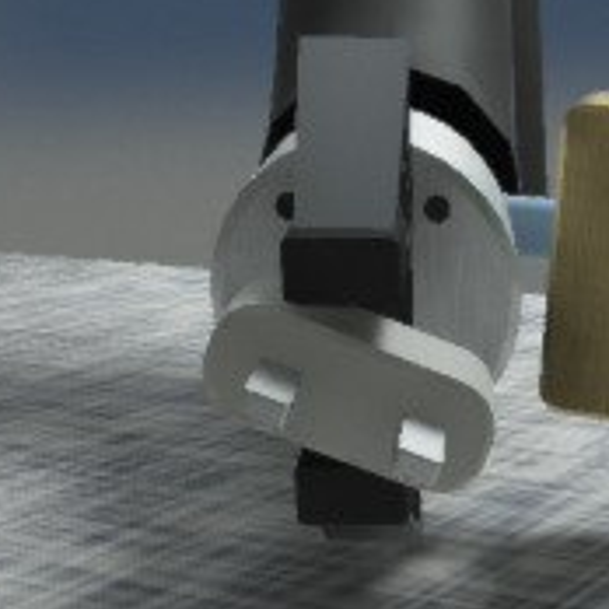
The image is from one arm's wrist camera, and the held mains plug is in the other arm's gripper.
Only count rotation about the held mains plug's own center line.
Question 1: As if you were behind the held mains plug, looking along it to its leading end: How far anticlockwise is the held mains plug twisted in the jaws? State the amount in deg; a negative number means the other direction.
+21
